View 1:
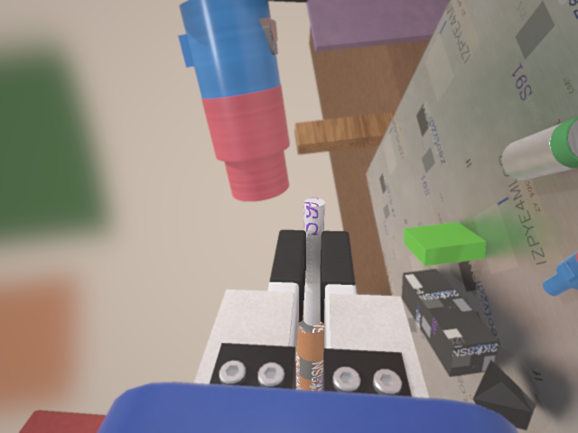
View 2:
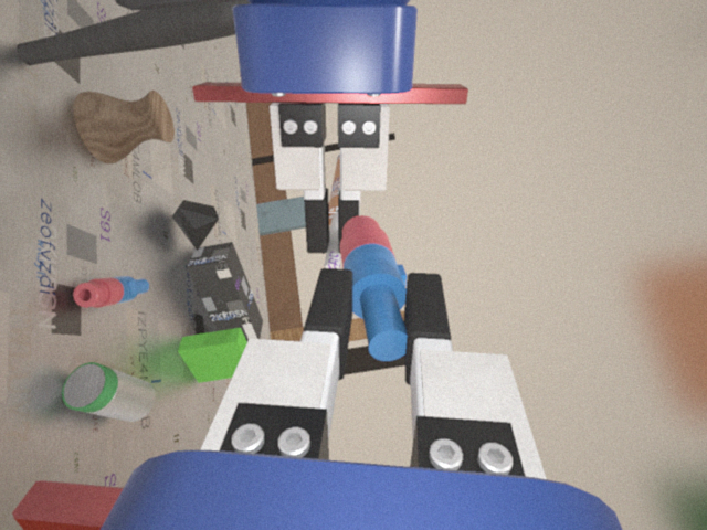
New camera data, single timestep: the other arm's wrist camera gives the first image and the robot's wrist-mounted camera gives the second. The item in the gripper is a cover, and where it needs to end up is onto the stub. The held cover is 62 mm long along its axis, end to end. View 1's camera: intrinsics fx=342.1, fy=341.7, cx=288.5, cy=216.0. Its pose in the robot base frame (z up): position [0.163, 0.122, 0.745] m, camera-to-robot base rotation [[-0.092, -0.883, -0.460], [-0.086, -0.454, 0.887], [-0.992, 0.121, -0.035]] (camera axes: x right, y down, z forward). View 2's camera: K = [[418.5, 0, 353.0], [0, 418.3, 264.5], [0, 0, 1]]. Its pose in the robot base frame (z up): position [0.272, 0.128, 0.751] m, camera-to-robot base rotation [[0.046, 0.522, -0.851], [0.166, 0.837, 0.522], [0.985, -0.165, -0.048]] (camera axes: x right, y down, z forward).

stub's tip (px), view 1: (314, 202)
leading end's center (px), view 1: (260, 190)
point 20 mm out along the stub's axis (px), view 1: (315, 145)
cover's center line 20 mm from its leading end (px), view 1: (245, 109)
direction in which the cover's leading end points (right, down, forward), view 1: [0.15, 0.89, 0.43]
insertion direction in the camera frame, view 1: [0.02, 0.89, 0.46]
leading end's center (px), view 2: (361, 232)
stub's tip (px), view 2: (331, 270)
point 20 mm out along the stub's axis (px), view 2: (327, 297)
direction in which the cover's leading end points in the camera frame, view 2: [-0.10, -0.54, 0.84]
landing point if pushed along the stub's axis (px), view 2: (361, 214)
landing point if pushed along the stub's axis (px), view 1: (264, 244)
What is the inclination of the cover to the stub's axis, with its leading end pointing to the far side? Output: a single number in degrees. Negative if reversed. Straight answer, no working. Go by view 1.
-1
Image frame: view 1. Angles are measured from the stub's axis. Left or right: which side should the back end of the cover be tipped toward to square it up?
Right
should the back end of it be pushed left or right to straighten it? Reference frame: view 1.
right
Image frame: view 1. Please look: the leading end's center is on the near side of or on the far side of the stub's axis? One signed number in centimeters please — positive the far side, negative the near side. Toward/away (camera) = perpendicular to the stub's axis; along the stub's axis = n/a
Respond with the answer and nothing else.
-2.7
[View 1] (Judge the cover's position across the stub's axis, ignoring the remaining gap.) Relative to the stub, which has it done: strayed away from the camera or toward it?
toward
